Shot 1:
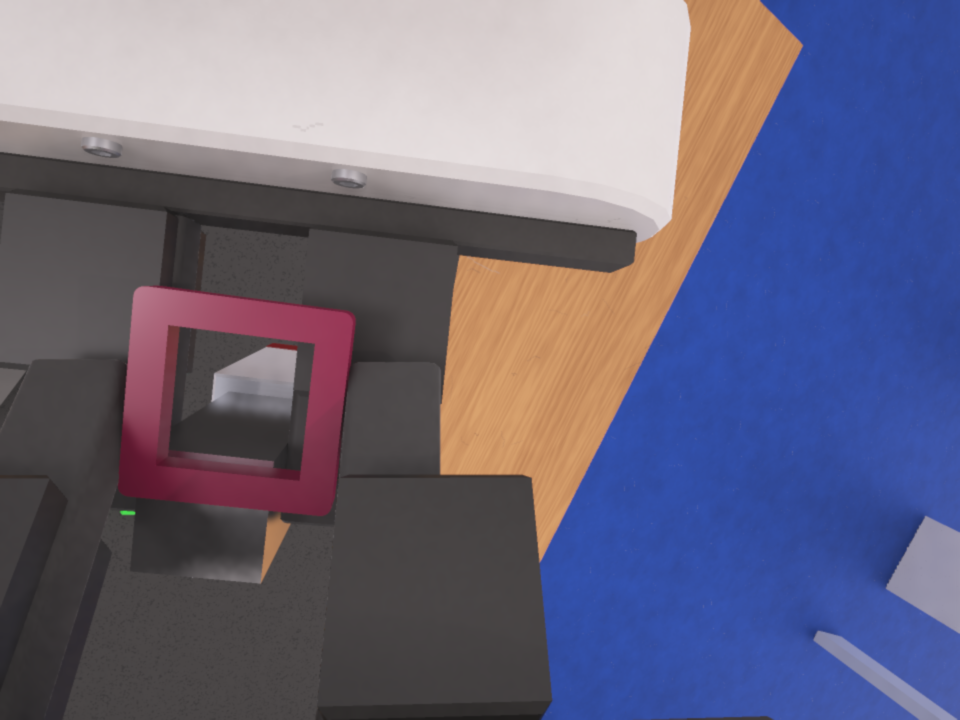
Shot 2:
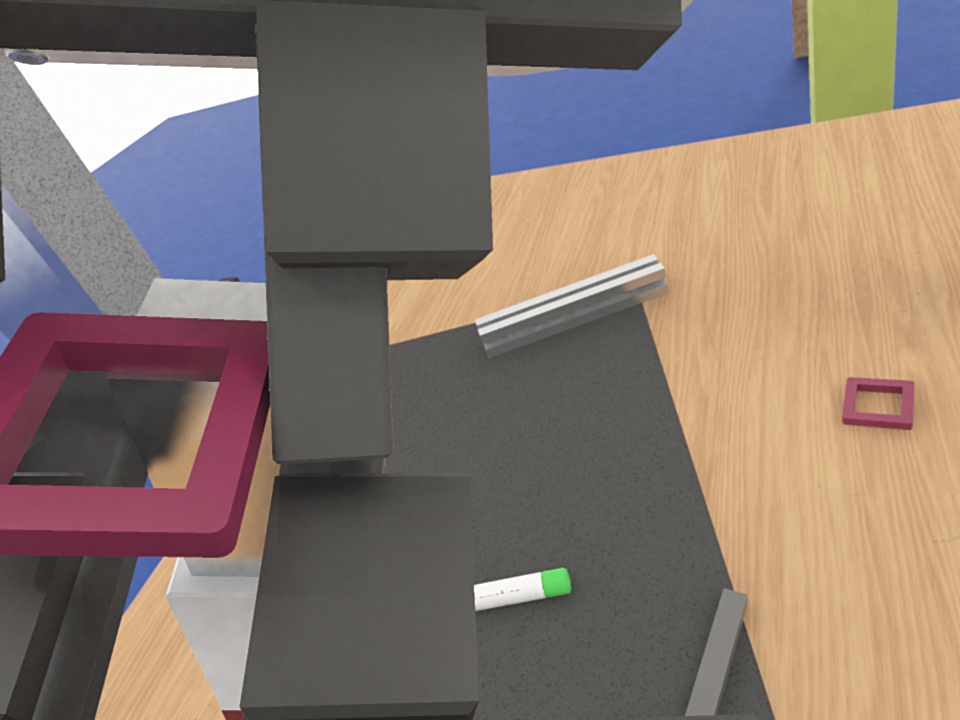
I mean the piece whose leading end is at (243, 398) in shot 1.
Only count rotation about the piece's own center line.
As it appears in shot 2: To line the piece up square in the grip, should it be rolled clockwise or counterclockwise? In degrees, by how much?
7° counterclockwise
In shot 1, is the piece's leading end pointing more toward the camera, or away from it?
Away
